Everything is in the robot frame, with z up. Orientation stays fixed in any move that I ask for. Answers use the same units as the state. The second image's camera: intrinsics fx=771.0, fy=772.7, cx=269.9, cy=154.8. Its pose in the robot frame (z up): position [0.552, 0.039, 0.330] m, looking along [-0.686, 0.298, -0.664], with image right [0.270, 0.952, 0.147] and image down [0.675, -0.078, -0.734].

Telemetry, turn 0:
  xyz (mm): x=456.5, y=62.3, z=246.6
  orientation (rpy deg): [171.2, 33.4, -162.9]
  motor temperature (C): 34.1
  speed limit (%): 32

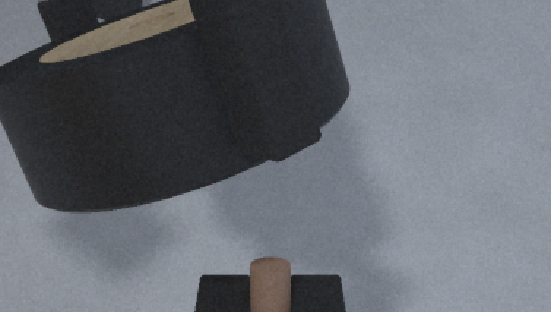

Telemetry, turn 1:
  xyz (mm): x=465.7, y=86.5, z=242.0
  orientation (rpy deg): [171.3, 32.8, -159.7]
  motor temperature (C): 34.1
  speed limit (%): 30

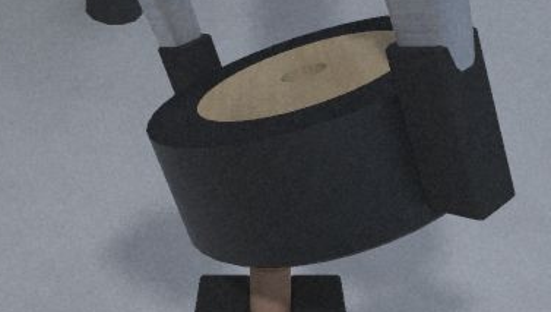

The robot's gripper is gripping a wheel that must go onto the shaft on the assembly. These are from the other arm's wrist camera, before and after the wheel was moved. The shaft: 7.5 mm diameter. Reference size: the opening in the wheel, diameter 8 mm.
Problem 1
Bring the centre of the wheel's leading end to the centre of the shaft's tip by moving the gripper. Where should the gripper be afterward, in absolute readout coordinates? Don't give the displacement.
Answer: x=468.5, y=75.9, z=224.7

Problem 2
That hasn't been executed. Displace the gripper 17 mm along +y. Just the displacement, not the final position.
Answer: x=0.0, y=17.0, z=0.0

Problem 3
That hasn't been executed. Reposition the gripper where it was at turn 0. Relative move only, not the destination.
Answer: x=-9.2, y=-24.2, z=4.6

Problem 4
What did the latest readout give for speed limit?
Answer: 30%
